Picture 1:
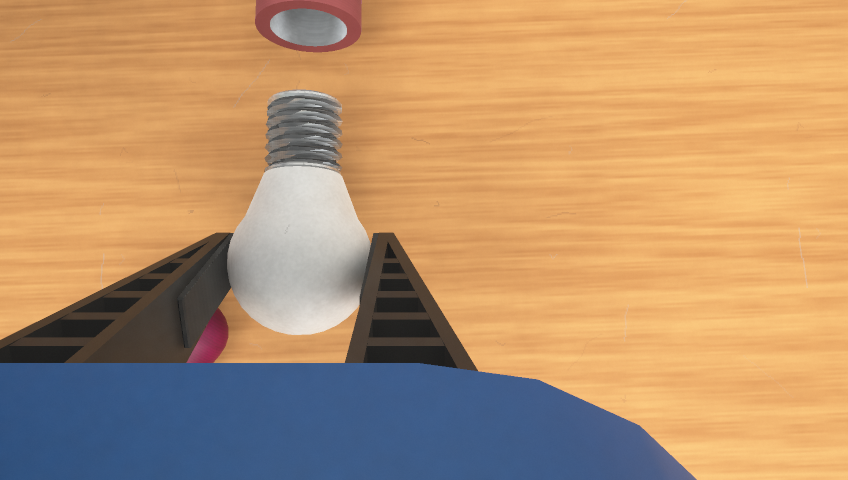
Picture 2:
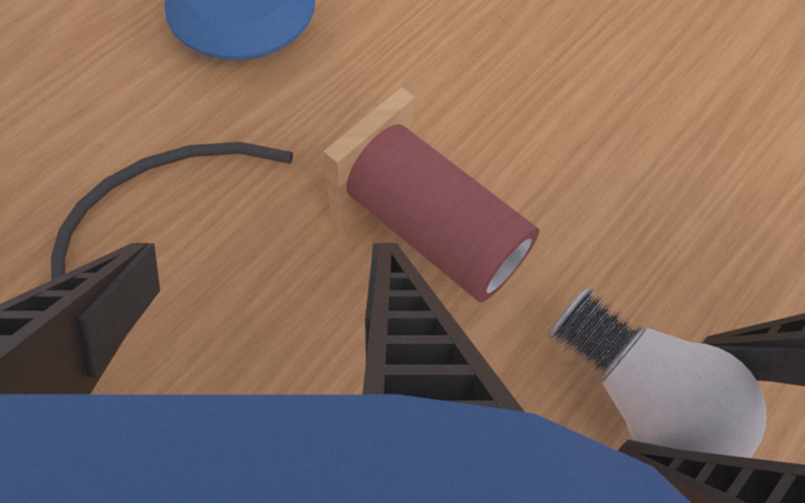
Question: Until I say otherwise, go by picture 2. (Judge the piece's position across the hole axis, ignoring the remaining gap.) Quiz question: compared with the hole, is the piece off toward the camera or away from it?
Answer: Toward it
